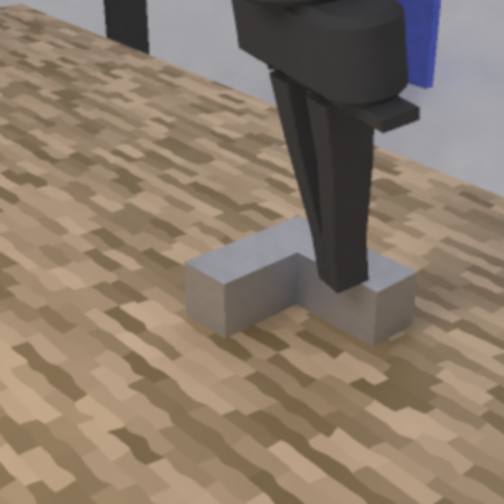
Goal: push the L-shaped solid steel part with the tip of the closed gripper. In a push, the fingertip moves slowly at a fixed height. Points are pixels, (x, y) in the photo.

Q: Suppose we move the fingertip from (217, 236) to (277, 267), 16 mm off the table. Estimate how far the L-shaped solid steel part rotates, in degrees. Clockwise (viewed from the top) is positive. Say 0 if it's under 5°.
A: 0
